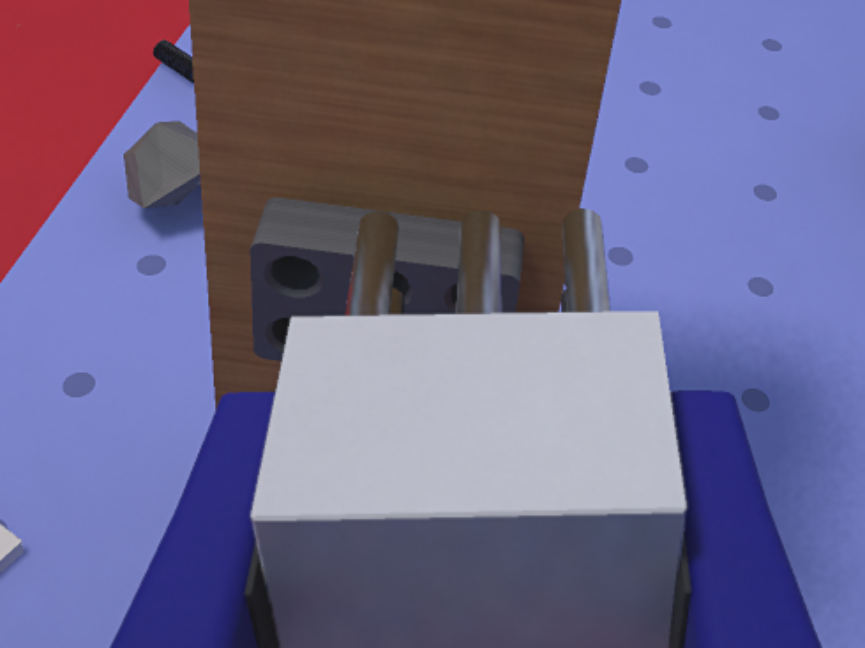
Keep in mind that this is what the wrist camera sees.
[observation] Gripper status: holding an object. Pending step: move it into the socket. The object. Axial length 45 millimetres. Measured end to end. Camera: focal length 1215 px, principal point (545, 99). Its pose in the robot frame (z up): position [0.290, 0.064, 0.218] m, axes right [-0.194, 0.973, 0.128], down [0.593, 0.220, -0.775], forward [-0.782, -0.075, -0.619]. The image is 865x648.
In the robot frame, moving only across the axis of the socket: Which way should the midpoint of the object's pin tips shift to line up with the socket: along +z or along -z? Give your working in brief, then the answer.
Move right ≈ -11.3 mm, along [-0.14, 0.99, -0.05]
Move to the far side ≈ 20.9 mm, along [0.01, -0.05, -1.00]
z: -11.3 × -0.05 + 20.9 × -1.0 = -20.3 mm
Answer: -z
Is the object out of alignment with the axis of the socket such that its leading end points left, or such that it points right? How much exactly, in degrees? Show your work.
Leading end at (481, 263)
30 mm back along its center line: (477, 466)
If it were straight, that would be at (453, 476)
The difference has a component of 20.7 px right
At about 9.86 px/mm, that's 20.7 / 9.86 = 2.1 mm
Its rear end leans asin(2.1 / 30) = 4° that way, so its leading end points left
Answer: 4° left
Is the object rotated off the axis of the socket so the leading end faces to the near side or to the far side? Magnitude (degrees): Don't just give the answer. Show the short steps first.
If it were straight, the object would be seen about 46° from end-on
It's seen about 43° from end-on
Its rear end leans 46 - 43 = 3° to the near side, so its leading end points to the far side
Answer: 3° to the far side
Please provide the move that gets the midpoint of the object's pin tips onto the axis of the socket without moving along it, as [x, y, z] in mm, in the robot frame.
[1.7, -12.2, -20.3]
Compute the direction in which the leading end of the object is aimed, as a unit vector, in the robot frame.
[-0.97, -0.21, -0.07]
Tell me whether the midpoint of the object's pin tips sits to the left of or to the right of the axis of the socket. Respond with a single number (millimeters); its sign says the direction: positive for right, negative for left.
11.3
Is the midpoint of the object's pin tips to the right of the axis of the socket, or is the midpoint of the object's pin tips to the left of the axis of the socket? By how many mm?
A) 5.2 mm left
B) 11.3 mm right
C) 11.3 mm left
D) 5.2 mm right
B
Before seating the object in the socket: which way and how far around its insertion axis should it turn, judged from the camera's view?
clockwise 7°
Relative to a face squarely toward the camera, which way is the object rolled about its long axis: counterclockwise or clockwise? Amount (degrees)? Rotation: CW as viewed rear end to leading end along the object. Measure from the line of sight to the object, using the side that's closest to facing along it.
3° counterclockwise
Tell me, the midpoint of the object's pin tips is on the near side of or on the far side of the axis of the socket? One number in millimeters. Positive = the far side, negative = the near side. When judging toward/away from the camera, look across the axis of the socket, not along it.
-20.9
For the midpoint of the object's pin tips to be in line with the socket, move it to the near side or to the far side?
far side
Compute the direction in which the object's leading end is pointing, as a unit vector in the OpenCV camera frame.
[-0.03, -0.57, 0.82]
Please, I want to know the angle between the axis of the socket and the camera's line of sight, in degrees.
50
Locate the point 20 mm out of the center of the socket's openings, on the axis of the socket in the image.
(355, 442)
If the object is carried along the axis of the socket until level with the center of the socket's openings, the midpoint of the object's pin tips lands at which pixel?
(487, 224)
